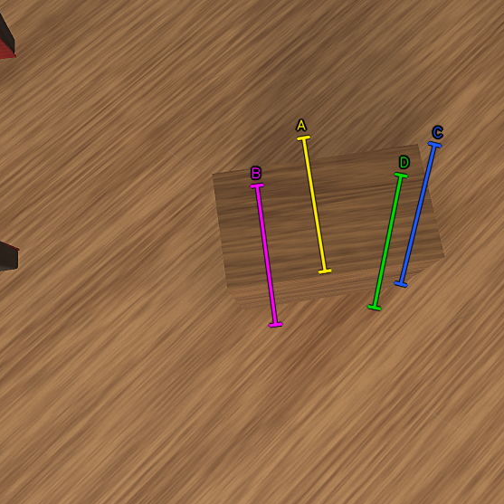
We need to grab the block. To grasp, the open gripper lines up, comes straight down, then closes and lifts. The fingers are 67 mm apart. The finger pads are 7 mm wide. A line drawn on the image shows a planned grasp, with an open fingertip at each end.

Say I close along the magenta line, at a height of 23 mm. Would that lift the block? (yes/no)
yes
